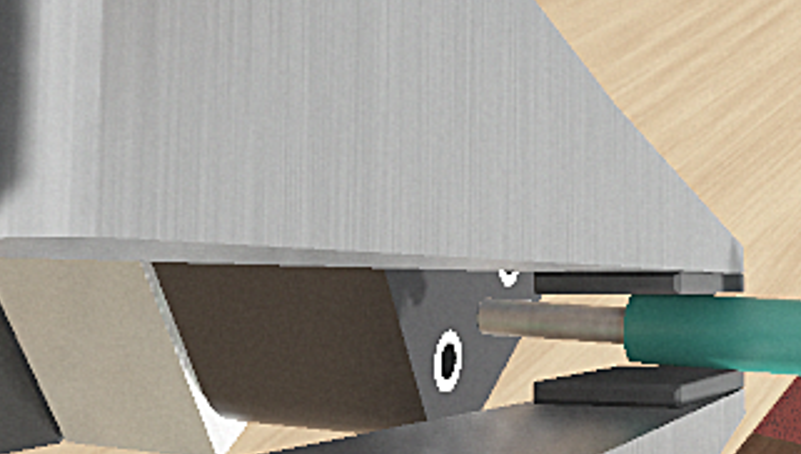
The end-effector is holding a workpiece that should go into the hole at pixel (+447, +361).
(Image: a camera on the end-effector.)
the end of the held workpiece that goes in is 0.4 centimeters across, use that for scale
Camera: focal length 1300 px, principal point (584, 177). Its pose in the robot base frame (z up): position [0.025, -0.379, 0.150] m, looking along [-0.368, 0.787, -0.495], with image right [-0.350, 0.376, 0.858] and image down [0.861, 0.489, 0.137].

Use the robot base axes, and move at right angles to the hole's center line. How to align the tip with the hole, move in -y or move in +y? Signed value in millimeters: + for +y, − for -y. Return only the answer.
8.6
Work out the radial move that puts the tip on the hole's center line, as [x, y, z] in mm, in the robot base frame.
[2.7, 8.6, -0.4]
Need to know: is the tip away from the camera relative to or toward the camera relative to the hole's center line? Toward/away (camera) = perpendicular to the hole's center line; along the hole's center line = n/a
Toward
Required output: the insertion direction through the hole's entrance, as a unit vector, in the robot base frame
[0.18, -0.10, -0.98]
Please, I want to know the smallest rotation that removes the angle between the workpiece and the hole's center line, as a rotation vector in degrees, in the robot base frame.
[0, 0, 0]
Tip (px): (480, 315)
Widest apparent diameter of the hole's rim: 39 px
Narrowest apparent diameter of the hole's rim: 16 px
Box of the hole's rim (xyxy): [439, 342, 456, 380]
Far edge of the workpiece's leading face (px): (485, 316)
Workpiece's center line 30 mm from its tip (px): (744, 333)
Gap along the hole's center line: 6.9 mm
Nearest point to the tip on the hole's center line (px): (501, 365)
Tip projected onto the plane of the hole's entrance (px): (425, 312)
